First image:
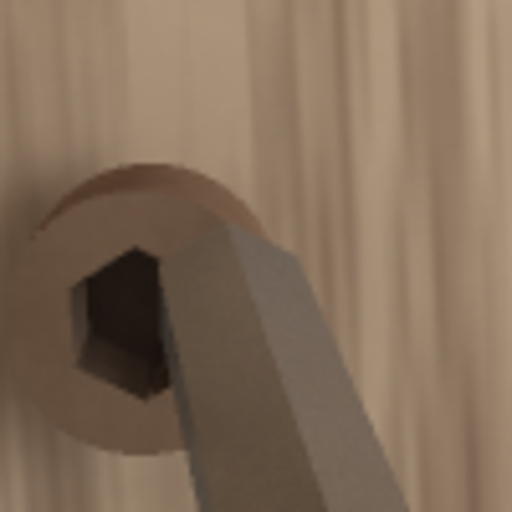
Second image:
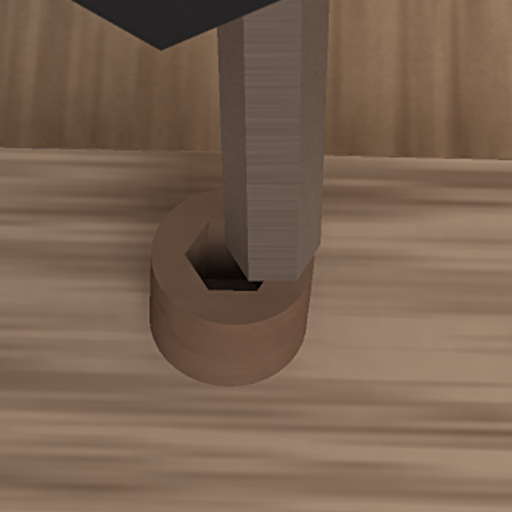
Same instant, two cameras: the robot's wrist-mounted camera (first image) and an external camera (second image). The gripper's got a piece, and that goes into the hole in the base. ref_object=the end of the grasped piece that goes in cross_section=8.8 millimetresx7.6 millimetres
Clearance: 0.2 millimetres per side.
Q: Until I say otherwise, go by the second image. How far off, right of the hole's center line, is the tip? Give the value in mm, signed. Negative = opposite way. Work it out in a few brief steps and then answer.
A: Tip at [272, 246], hole at [232, 255]
Gap along the axis ≈ 10.5 mm
Pushed straight in, it lands at [266, 307]
Its miss has a component of 38.4 px right
Scale that way ≈ 10.4 px/mm
Offset = 38.4 / 10.4 = 3.7 mm
So: 3.7
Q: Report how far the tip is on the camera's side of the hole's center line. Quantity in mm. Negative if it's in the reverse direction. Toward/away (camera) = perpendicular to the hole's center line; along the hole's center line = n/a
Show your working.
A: Tip at [272, 246], hole at [232, 255]
Gap along the axis ≈ 10.5 mm
Pushed straight in, it lands at [266, 307]
Its miss has a component of 48.4 px closer to the camera
Scale that way ≈ 8.73 px/mm
Offset = 48.4 / 8.73 = 5.5 mm
So: 5.5
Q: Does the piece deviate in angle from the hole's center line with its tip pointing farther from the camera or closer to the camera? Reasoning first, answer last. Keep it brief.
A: If it were straight, the piece would be seen about 34° from end-on
It's seen about 27° from end-on
Its rear end leans 34 - 27 = 7° closer to the camera, so its tip points farther from the camera
So: farther
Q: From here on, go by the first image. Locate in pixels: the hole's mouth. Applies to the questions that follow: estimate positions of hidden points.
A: [140, 324]
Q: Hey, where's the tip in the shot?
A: [229, 297]
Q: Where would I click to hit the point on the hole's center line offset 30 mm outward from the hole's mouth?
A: [98, 442]
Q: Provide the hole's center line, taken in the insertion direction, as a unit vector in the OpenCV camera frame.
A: [-0.06, -0.22, 0.97]
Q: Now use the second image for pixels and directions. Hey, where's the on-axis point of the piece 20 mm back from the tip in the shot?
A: [272, 138]
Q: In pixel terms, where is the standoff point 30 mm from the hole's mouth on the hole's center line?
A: [246, 65]
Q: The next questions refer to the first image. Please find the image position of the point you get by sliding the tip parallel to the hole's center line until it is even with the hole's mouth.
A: [236, 264]
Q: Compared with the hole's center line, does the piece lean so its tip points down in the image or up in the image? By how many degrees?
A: 3° up
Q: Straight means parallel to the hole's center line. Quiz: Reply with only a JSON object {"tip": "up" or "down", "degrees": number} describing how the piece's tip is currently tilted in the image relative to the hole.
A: {"tip": "up", "degrees": 3}
